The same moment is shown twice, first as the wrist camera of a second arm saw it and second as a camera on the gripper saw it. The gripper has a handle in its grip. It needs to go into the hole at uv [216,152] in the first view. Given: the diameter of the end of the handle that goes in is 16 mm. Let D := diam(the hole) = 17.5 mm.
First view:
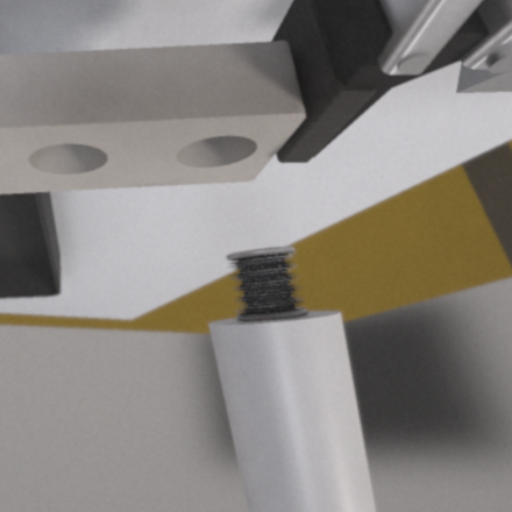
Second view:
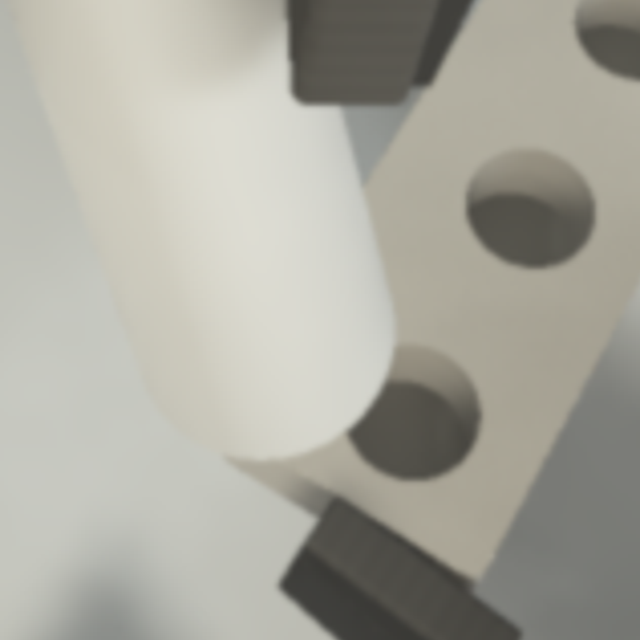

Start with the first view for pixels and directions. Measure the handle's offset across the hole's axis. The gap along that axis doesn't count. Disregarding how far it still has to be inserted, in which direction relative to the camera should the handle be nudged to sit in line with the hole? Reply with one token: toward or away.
toward

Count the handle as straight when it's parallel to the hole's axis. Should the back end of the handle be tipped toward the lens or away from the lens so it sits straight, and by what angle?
Toward the lens, 7°

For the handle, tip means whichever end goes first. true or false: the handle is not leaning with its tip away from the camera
true

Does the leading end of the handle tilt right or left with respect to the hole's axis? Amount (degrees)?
Left, 1 deg

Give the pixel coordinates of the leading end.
(259, 250)

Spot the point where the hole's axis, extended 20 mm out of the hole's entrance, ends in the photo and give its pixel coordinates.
(229, 242)

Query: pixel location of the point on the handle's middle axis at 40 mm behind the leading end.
(296, 443)

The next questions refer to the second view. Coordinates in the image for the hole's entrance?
(411, 411)

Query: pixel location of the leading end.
(277, 373)

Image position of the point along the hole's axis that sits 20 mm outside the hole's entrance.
(427, 360)

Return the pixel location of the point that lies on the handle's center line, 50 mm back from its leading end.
(221, 193)

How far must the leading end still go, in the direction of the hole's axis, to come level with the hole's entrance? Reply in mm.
19.4 mm

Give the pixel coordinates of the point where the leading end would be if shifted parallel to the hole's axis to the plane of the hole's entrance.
(274, 422)

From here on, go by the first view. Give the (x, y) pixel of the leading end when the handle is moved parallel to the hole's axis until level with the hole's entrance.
(245, 173)
